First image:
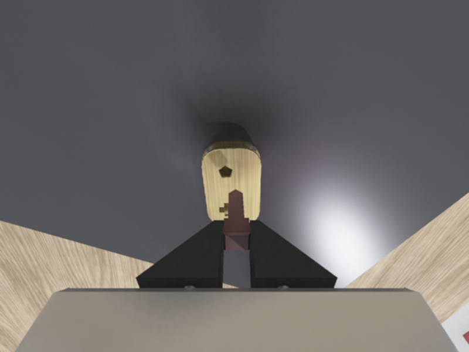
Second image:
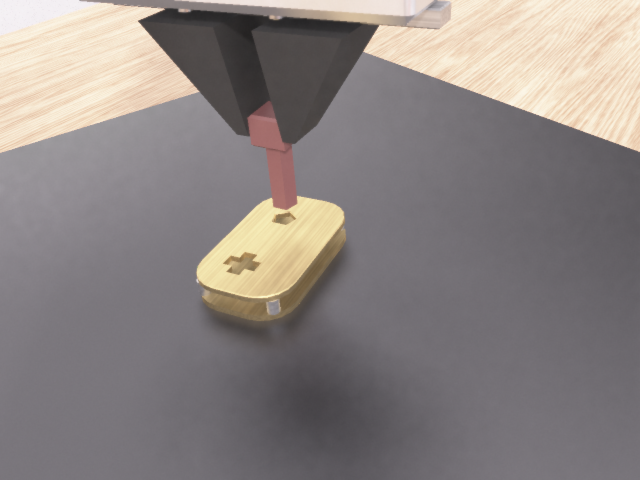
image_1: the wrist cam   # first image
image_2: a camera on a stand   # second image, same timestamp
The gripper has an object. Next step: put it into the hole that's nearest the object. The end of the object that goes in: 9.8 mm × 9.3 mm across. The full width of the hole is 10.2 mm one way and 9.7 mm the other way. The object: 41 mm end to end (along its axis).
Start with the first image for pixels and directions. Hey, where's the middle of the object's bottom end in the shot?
(235, 194)
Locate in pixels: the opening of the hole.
(225, 172)
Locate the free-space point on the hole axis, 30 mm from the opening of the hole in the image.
(224, 200)
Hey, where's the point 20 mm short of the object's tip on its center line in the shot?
(236, 216)
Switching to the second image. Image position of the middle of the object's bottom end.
(285, 203)
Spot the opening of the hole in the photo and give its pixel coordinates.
(284, 217)
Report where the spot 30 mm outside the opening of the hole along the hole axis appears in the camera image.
(277, 154)
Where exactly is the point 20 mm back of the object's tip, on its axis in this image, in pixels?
(280, 159)
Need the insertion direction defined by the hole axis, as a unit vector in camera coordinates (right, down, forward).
[0.07, 0.82, 0.56]
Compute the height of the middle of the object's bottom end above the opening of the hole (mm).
13.8
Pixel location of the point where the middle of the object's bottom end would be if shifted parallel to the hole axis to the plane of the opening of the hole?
(288, 232)
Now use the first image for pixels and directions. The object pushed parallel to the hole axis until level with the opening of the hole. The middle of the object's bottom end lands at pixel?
(235, 182)
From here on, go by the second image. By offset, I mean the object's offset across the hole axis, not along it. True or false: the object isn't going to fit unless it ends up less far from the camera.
False
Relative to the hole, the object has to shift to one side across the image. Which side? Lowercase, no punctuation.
left
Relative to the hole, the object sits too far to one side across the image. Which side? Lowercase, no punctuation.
right
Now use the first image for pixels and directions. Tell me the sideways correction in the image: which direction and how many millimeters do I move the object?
Left, 7.4 mm
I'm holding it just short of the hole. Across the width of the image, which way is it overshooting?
To the right.
